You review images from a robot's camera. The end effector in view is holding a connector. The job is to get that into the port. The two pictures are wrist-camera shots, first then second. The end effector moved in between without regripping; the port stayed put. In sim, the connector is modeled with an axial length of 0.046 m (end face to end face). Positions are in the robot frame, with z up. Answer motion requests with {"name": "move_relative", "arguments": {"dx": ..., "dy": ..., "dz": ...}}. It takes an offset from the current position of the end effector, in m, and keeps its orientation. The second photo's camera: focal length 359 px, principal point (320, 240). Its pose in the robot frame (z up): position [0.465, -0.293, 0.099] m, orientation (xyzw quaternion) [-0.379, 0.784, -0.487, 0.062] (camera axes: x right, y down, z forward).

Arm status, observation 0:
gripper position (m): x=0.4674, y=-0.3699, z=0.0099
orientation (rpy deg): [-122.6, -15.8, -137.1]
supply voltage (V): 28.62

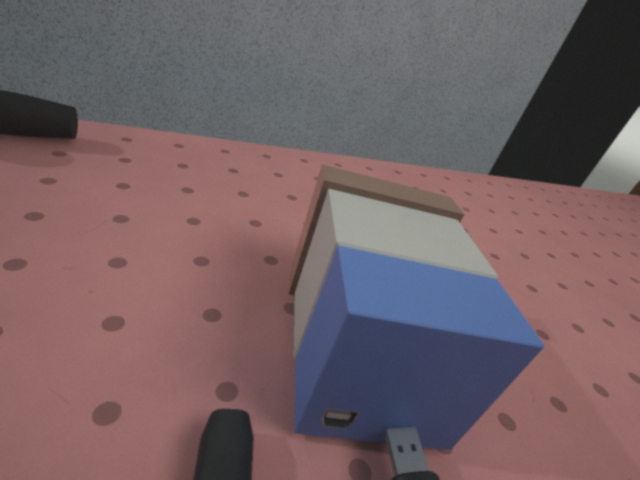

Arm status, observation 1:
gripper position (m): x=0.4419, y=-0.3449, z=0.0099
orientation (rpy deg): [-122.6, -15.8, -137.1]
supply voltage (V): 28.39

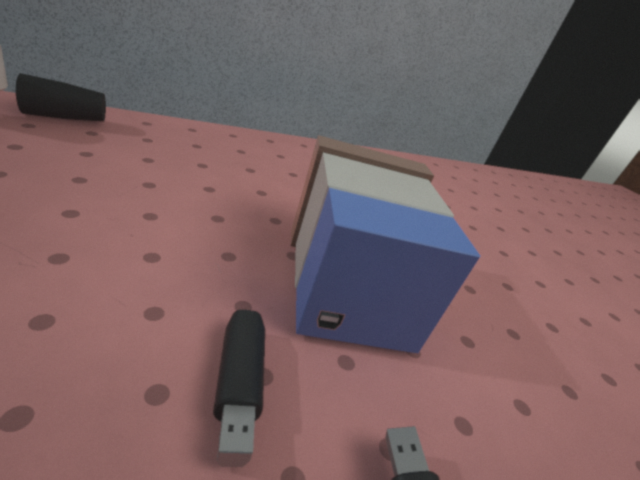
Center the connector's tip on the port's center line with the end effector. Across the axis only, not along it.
{"name": "move_relative", "arguments": {"dx": 0.0132, "dy": 0.0134, "dz": 0.0031}}
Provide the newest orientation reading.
[-122.6, -15.8, -137.1]
